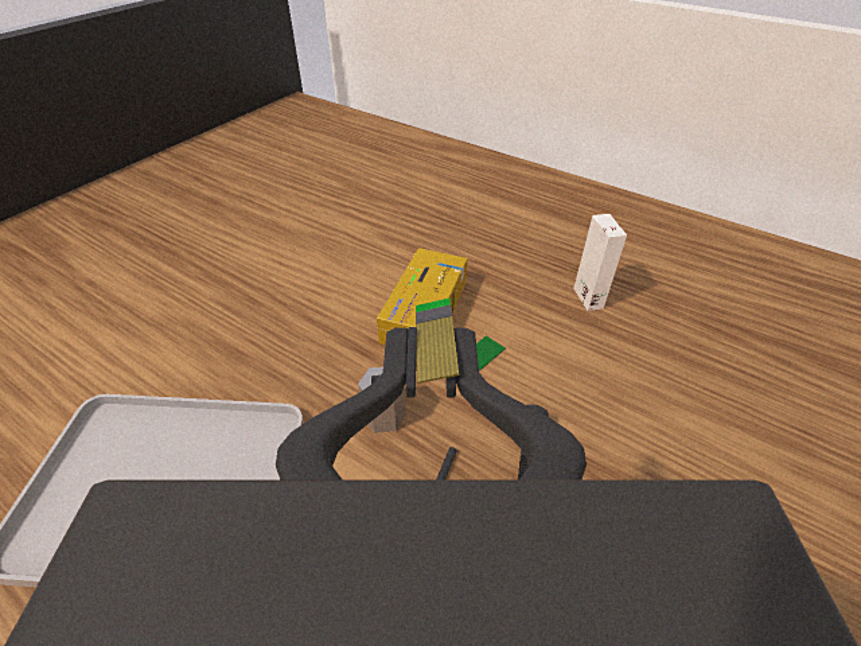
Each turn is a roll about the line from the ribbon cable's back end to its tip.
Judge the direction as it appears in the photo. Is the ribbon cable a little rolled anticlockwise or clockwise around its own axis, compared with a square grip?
anticlockwise
